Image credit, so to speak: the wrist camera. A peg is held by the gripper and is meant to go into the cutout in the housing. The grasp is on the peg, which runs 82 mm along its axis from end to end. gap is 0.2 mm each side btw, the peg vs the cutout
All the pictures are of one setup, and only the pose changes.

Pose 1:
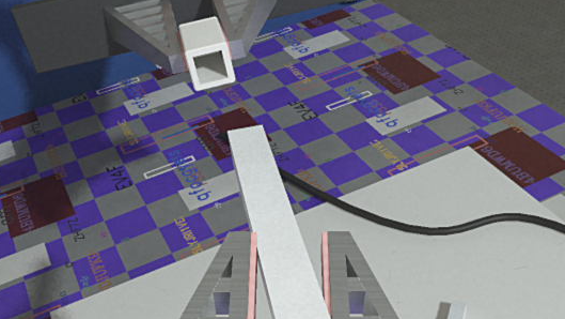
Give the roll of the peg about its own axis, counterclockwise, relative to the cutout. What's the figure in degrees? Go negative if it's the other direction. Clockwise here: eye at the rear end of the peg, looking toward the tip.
-4
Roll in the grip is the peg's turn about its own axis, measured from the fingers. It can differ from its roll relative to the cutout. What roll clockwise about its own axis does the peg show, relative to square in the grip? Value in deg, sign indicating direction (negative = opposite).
-6
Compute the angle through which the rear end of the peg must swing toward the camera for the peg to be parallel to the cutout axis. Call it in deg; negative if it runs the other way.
0
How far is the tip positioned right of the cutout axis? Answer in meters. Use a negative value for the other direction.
0.0031
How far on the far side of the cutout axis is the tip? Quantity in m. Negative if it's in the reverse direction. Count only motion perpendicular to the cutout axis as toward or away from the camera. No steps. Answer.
0.0022
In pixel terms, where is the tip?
[247, 143]
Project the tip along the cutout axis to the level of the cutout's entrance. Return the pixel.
[222, 71]

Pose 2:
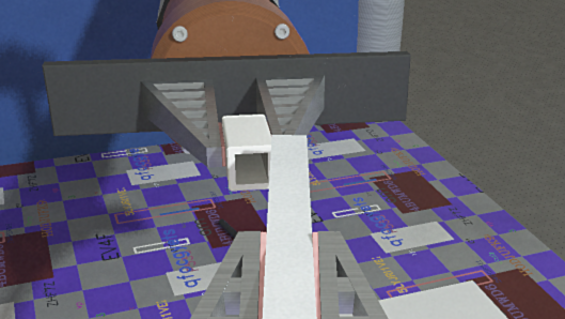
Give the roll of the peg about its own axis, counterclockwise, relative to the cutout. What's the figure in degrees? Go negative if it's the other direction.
0
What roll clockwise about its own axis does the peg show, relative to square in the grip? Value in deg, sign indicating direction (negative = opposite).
0
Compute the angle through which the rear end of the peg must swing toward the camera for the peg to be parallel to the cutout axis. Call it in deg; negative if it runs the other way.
1
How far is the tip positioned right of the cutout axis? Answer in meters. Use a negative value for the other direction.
0.0103
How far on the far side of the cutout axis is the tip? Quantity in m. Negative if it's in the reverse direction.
-0.0072
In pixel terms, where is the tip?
[289, 151]
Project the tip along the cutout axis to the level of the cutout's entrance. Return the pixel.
[282, 133]

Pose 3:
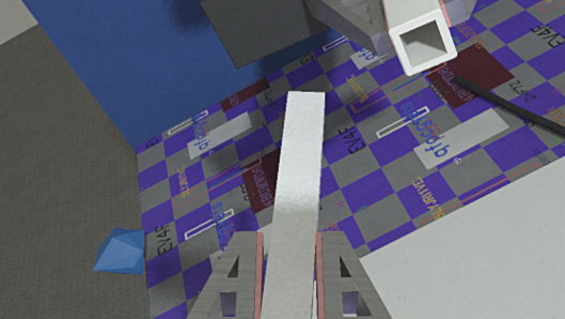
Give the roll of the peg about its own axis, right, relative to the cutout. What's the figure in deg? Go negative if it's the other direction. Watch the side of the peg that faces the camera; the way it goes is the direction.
26
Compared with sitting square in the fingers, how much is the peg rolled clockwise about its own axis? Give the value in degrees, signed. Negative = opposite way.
-1
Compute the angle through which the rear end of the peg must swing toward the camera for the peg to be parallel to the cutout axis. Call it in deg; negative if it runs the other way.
7
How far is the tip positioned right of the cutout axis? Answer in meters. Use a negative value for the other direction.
-0.0281
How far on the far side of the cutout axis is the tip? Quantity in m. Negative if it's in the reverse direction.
0.0099
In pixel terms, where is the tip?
[306, 107]
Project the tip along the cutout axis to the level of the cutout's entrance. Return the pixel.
[306, 99]

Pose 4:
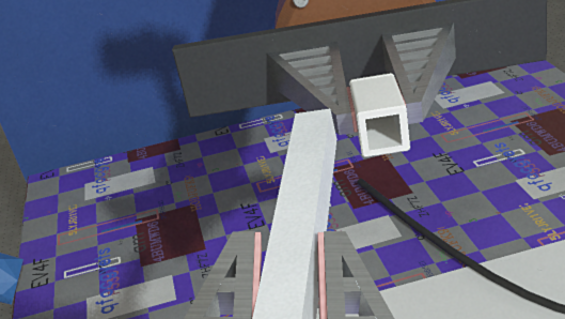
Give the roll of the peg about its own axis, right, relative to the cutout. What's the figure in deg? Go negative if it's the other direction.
-3
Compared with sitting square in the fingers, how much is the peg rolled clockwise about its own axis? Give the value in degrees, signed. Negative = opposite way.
-13
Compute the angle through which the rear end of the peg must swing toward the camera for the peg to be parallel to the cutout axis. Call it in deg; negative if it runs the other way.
7
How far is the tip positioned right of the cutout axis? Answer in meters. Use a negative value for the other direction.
-0.0159
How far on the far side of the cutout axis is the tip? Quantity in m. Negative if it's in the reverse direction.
-0.0090
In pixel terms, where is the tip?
[316, 126]
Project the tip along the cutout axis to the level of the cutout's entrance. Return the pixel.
[315, 111]

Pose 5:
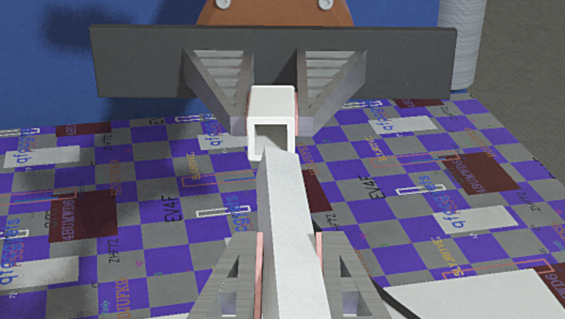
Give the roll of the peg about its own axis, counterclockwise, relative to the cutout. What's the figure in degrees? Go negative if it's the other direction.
-16
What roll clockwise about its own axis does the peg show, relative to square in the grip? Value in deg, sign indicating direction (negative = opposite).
16
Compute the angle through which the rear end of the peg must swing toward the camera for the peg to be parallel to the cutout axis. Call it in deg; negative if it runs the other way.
-4
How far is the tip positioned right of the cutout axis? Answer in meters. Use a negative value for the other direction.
0.0017
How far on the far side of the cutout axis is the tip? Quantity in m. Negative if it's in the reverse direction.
0.0004
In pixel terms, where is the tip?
[276, 165]
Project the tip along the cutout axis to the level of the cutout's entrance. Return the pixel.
[277, 141]

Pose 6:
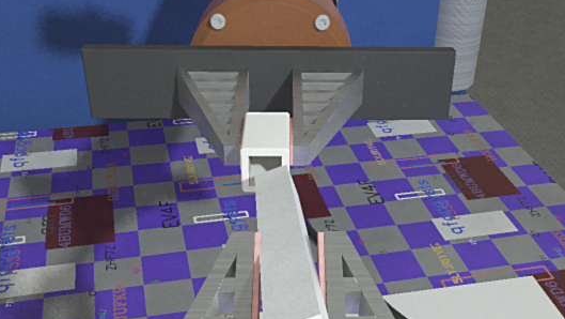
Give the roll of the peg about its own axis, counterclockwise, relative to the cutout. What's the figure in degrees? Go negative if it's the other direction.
19
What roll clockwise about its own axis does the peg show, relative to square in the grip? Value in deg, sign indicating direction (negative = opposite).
-20
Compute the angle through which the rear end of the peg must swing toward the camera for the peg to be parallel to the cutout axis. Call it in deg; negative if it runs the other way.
-11
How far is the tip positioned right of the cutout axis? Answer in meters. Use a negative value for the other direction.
0.0029
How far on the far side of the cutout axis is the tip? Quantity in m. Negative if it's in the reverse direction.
-0.0005
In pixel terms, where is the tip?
[276, 185]
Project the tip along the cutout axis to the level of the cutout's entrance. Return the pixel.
[276, 170]

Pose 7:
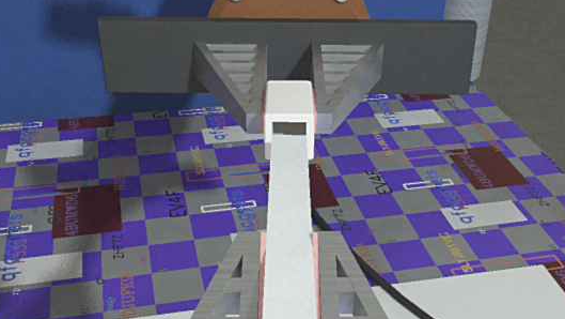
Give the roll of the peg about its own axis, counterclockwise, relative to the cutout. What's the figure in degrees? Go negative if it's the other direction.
0
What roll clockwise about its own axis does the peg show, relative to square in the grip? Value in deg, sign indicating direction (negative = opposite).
0
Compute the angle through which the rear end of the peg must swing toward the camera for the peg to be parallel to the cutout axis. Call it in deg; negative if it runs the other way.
0
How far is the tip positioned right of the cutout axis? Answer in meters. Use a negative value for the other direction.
0.0000
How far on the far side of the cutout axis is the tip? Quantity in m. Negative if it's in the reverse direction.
0.0000
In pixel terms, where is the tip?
[289, 151]
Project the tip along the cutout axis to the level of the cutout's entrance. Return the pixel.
[289, 137]

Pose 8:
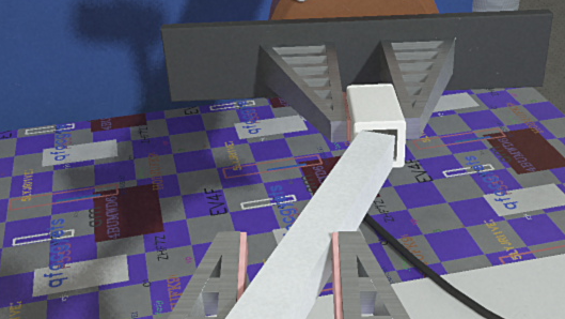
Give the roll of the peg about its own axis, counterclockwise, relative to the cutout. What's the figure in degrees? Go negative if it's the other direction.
-3
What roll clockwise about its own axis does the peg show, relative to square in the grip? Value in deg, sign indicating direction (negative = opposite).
0
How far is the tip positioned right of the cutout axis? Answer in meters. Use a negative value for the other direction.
-0.0008
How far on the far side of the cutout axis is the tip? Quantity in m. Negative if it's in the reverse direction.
-0.0010
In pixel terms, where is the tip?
[376, 149]
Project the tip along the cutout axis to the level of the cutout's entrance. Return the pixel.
[375, 143]
